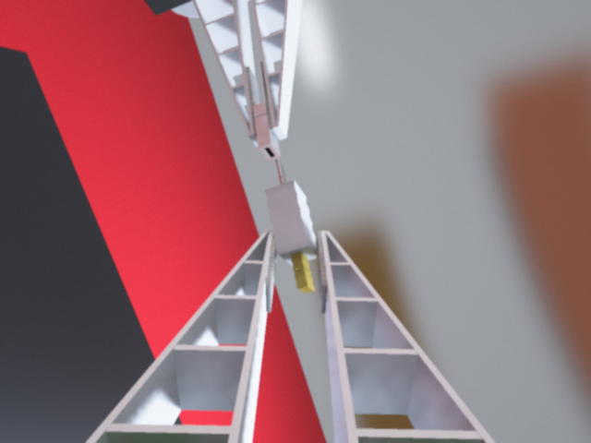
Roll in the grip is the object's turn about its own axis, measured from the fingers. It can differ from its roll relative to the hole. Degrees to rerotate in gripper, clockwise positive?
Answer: +18°
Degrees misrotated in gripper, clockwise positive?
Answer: -18°
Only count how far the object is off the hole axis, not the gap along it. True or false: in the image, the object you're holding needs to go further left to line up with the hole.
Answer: True
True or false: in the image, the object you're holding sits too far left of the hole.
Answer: False
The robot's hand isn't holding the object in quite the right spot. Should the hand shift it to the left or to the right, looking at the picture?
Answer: It should shift it to the left.
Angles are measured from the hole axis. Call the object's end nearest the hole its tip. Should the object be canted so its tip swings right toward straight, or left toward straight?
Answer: Right
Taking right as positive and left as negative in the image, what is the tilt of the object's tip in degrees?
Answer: -3°
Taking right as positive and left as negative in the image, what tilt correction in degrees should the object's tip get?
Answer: 3°
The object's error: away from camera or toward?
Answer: Toward the camera.
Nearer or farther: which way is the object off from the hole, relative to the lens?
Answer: Nearer
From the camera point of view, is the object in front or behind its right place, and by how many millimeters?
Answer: In front, 6.7 mm
